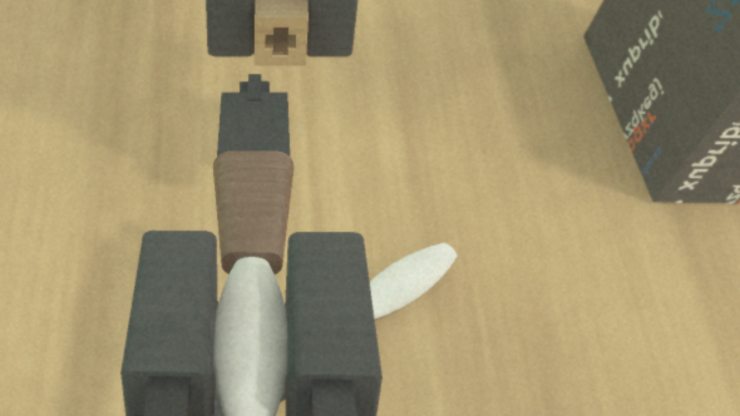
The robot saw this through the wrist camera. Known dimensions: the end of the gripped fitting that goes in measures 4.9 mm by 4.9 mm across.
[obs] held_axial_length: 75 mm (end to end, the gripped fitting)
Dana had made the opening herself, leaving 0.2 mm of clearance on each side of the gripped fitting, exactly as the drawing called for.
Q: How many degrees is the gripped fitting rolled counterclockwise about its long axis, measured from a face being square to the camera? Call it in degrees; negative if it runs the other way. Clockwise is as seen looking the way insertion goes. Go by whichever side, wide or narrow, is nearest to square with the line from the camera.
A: 0.0

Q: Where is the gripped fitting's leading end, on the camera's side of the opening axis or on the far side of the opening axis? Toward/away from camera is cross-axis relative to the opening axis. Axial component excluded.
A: Far side

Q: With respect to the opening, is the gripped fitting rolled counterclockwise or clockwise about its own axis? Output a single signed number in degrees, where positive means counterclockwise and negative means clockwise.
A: 0.0

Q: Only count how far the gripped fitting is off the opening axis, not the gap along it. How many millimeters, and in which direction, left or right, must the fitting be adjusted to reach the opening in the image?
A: 4.3 mm, right

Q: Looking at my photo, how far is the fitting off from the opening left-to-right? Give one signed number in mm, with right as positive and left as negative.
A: -4.3 mm

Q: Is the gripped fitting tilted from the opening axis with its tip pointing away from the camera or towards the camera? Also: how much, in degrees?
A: Away, 2.4°

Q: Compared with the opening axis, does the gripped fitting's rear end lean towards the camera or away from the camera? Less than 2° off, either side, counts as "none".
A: Towards

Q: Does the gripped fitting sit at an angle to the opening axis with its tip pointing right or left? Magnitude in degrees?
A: Left, 0.8°
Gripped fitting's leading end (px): [254, 86]
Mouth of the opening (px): [280, 41]
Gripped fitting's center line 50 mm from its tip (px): [251, 279]
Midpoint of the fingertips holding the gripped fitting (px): [251, 286]
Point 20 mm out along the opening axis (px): [280, 102]
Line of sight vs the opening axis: 27.8°
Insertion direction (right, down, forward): [0.07, -0.70, 0.71]
